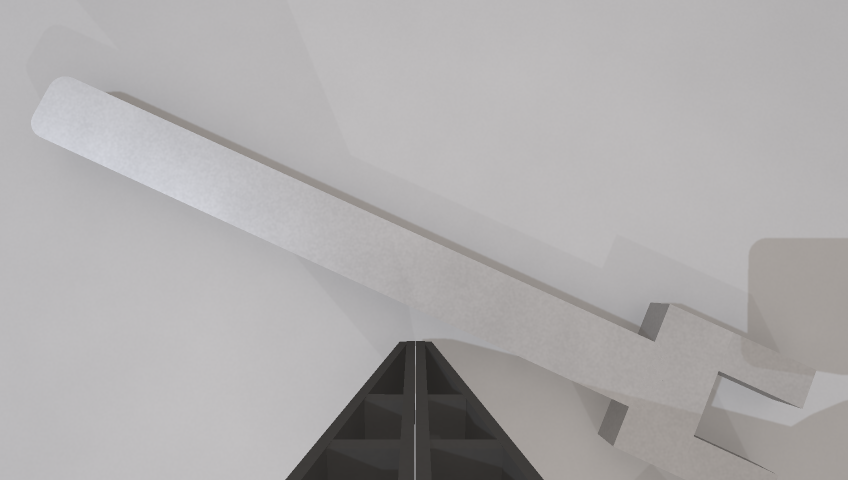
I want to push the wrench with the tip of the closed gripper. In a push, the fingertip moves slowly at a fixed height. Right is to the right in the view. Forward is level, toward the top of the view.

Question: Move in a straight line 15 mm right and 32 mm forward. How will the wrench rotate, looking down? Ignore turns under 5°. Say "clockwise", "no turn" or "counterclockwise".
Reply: counterclockwise

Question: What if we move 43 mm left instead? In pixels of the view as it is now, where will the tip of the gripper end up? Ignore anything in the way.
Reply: [232, 366]

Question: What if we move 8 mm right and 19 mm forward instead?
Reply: [450, 284]

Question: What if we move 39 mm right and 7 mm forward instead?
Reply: [578, 337]

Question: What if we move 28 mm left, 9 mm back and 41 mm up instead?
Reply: [225, 472]
